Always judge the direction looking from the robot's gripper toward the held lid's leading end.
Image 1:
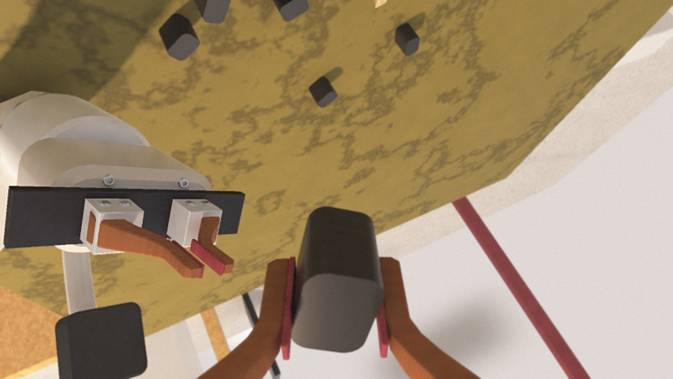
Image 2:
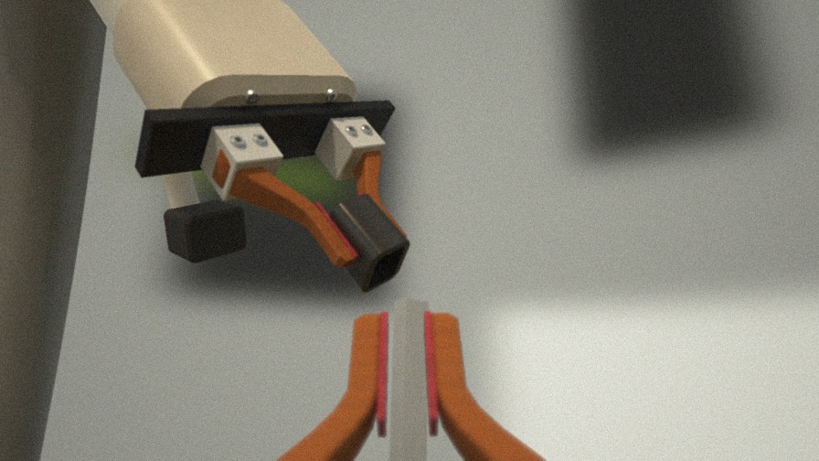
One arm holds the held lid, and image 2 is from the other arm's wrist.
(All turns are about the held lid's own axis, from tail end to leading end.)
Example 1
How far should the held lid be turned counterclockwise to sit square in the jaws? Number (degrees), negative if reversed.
14
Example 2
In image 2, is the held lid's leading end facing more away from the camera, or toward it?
toward
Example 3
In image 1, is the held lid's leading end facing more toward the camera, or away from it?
away
